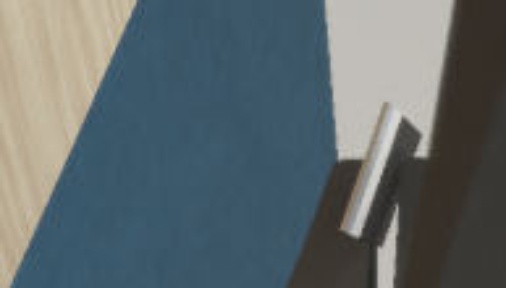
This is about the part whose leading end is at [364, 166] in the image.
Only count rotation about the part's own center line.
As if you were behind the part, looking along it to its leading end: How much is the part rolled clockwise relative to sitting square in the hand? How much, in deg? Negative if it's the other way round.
-17.1
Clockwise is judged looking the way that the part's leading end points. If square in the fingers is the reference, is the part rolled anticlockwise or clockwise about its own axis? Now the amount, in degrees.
anticlockwise, 17.1 deg
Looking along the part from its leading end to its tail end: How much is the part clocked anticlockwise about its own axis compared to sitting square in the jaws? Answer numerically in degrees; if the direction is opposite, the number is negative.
-17.1
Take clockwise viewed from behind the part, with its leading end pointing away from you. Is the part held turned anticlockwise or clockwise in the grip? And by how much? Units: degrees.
anticlockwise, 17.1 deg
